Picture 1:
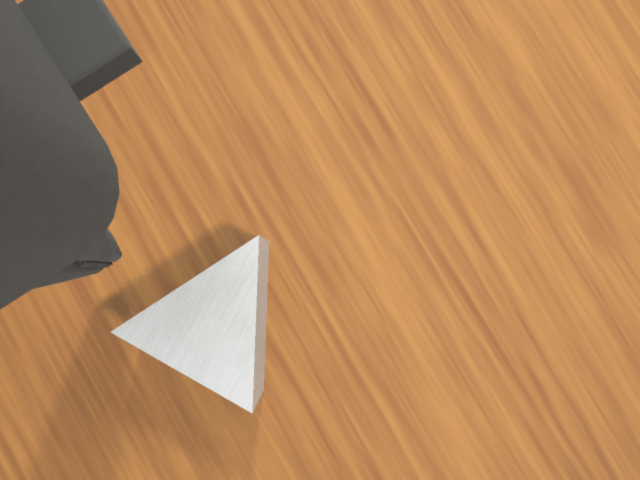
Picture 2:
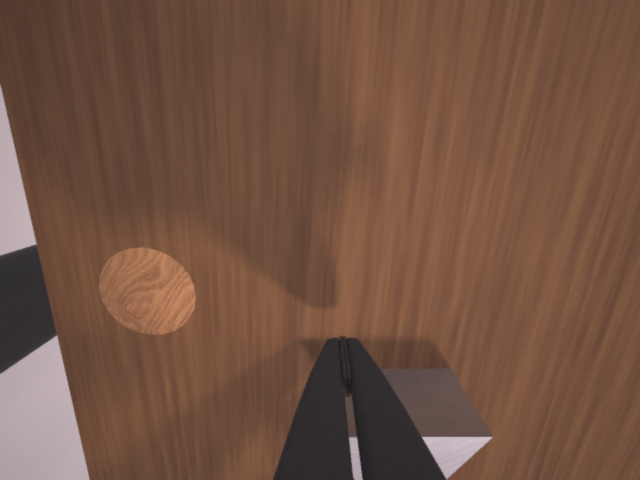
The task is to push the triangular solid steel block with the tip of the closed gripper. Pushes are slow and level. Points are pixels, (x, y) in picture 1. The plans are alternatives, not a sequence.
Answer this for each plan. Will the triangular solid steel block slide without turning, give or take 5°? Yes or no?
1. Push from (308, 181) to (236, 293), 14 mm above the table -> Yes
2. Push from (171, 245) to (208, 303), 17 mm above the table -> Yes
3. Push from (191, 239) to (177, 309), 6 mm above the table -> No
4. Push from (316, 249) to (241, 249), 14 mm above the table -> No
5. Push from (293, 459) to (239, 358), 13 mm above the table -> Yes
